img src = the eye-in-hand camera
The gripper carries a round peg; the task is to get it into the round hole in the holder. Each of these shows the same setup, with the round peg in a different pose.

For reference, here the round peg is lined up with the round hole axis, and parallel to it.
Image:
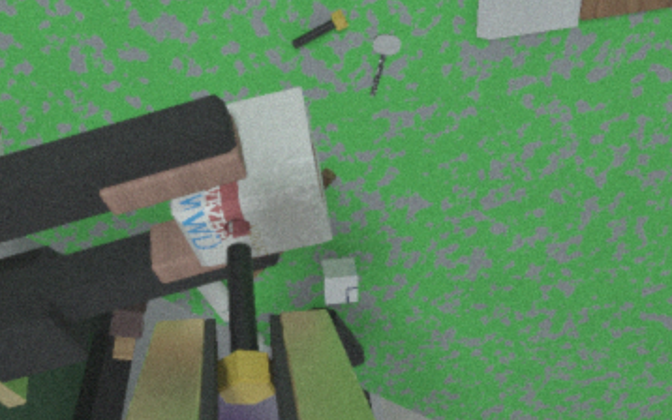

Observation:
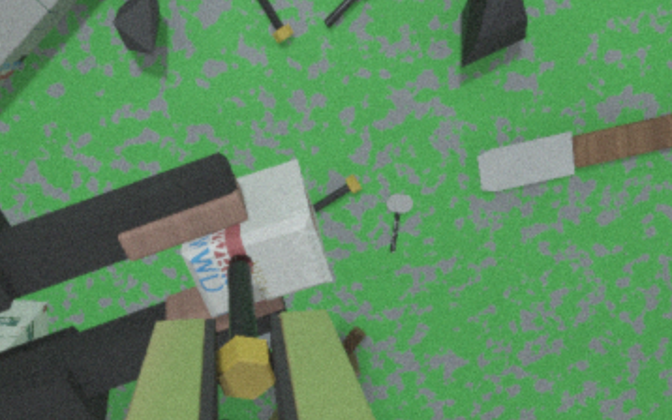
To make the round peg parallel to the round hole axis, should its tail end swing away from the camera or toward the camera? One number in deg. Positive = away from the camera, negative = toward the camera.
-3.2
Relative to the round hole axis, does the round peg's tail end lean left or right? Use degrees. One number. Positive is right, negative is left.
1.6
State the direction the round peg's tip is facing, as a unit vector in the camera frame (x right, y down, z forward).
[-0.12, -0.55, 0.83]

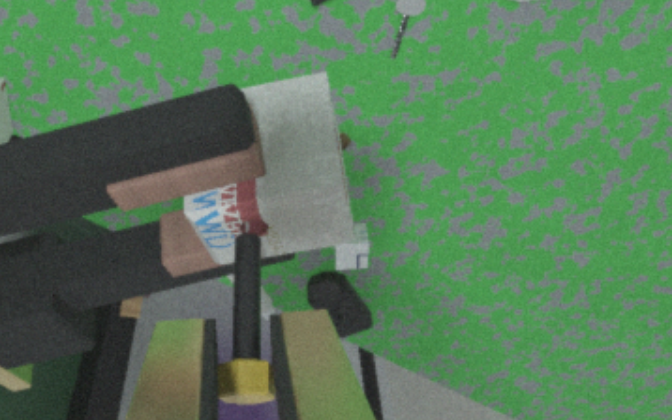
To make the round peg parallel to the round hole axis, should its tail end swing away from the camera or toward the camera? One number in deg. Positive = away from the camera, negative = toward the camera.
-7.9
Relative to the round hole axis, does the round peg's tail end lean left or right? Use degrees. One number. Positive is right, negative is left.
-2.5
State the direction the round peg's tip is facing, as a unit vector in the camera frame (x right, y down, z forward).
[-0.03, -0.90, 0.44]

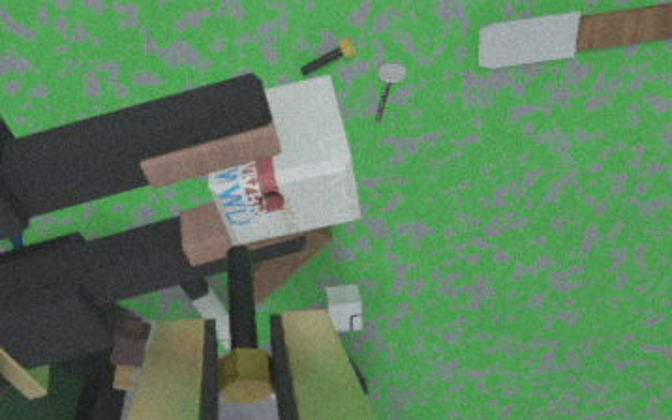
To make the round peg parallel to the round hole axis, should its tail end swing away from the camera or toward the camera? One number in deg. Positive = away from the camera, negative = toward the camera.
-1.3
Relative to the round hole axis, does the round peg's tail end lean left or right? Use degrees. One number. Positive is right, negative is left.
-0.1
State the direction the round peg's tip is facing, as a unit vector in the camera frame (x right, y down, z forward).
[-0.11, -0.74, 0.66]

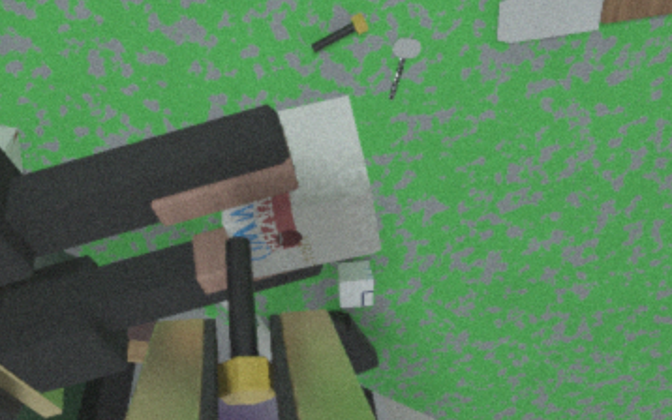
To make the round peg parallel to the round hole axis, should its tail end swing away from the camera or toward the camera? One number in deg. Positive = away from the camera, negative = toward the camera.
-8.4
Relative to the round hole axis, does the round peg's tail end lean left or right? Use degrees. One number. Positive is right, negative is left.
-0.2
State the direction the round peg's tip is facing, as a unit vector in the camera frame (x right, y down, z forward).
[-0.10, -0.86, 0.50]

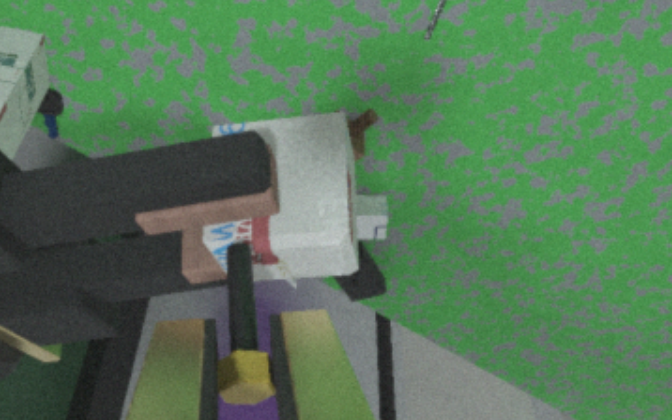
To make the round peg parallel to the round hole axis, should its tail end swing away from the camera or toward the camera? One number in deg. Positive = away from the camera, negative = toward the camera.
11.1
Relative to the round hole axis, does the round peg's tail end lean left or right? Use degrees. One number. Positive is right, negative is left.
5.7
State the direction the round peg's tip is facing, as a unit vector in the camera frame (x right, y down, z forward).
[-0.11, -0.78, 0.62]

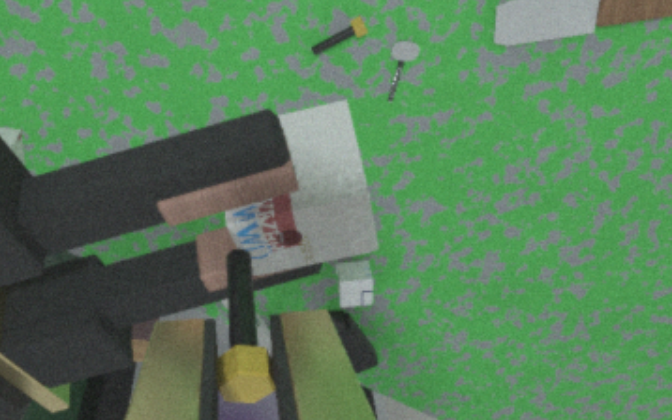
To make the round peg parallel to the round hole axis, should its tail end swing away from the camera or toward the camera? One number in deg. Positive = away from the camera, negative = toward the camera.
6.9
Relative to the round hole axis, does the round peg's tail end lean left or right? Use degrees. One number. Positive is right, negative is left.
0.4
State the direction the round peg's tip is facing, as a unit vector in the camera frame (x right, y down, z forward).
[-0.11, -0.70, 0.71]

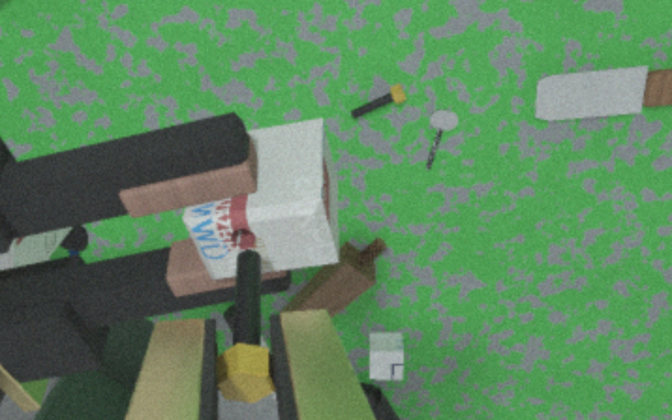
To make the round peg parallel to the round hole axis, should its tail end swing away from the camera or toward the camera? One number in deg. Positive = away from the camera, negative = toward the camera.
0.7
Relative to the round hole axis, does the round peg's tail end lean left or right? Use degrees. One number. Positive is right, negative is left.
4.3
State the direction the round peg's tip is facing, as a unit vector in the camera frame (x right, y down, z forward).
[-0.04, -0.68, 0.73]
